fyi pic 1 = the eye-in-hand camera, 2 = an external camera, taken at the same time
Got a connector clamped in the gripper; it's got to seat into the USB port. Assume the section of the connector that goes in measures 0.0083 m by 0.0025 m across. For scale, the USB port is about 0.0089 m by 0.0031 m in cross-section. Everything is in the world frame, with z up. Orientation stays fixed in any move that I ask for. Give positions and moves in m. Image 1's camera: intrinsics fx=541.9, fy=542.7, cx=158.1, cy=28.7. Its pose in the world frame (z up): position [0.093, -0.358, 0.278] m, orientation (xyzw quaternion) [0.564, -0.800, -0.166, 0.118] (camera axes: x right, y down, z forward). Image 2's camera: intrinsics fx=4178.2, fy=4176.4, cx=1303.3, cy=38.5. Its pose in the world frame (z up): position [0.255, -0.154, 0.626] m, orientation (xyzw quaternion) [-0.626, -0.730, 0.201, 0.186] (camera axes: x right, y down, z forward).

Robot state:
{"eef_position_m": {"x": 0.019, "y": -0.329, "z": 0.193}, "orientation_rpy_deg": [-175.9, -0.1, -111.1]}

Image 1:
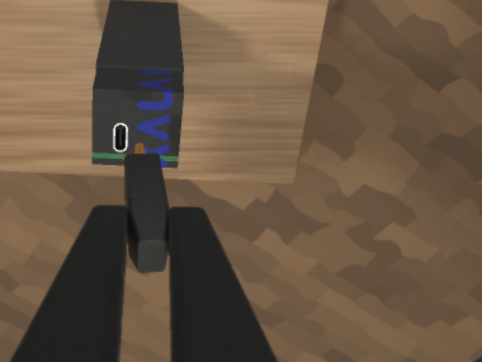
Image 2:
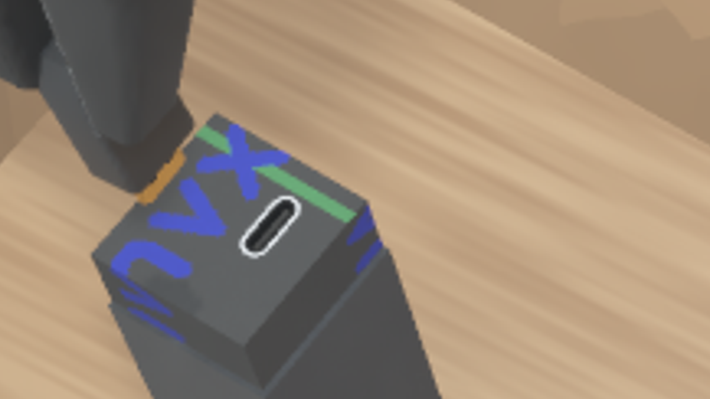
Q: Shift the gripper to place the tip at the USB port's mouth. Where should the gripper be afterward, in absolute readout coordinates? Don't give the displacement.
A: {"x": 0.013, "y": -0.320, "z": 0.173}
